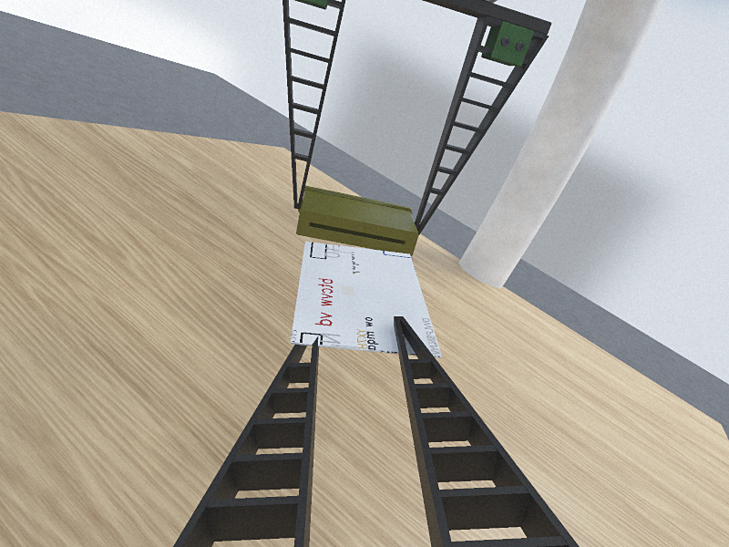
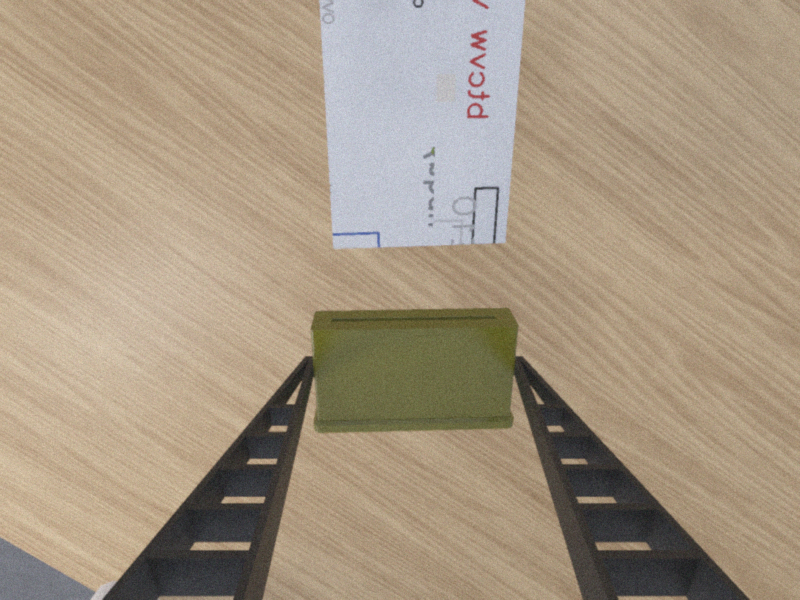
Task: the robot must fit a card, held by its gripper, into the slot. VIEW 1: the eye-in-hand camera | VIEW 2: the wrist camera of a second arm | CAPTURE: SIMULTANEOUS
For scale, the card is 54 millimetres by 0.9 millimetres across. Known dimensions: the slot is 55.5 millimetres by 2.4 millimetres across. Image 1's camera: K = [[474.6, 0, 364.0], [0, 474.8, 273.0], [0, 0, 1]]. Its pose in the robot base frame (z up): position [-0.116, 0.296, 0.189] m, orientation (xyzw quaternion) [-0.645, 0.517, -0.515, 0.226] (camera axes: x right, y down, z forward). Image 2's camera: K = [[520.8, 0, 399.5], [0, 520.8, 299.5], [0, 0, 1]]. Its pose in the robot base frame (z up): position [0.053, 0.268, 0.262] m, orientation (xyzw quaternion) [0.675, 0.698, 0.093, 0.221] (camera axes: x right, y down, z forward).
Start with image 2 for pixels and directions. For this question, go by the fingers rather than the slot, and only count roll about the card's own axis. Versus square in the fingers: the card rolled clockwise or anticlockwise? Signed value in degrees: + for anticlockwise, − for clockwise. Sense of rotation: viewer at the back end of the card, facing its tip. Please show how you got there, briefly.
Across its tip, its midline runs from (338, 248) to (500, 242)
Square in the fingers, that would run from (339, 252) to (496, 239)
So it's rolled about 9° clockwise
Answer: -9

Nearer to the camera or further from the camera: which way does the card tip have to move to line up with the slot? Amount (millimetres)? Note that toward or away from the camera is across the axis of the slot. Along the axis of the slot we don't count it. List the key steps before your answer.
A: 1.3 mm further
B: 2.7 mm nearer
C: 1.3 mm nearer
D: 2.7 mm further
Image 2: tip at (420, 245), slot at (414, 318)
Image 1: tip at (358, 248), slot at (357, 233)
Let g be the gap along the axis, d the offset away from image 2's camera, and s the offset to the right in image 2
s ≈ 1.8 mm
In image 2 it looks 22.7 mm out along the axis: 0.9 g + 0.43 d = 22.7
In image 1 it looks 7.4 mm out along the axis: 0.39 g + 0.85 d - 0.34 s = 7.4
Solving: g = 26.5 mm, d = -2.7 mm
Answer: D

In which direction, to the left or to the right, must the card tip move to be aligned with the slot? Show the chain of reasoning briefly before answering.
Tip at (420, 245), slot at (414, 318)
Gap along the axis ≈ 26.6 mm
Pushed straight in, it lands at (419, 322)
Its miss has a component of 5.4 px to the right
Scale that way ≈ 2.98 px/mm
Offset = 5.4 / 2.98 = 1.8 mm
Answer: left

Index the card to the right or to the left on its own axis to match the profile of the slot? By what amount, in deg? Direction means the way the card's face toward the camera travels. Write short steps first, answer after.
Across its tip, its midline runs from (338, 248) to (500, 242)
Matched to the slot, that would run from (338, 246) to (501, 244)
So it's rolled about 4° to the right
Answer: left, 4 degrees

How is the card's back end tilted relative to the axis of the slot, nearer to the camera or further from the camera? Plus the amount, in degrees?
0 degrees

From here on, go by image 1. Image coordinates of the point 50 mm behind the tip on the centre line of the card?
(362, 298)

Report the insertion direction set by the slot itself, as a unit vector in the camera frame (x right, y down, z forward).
[-0.05, -0.46, 0.88]

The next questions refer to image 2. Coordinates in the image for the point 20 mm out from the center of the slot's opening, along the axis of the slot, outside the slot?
(414, 262)

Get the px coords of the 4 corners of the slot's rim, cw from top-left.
(332, 318), (494, 315), (496, 318), (331, 321)

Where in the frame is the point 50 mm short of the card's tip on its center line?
(423, 70)

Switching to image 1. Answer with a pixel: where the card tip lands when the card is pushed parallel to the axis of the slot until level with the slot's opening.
(356, 228)

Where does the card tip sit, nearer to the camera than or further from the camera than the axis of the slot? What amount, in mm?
nearer, 3.3 mm
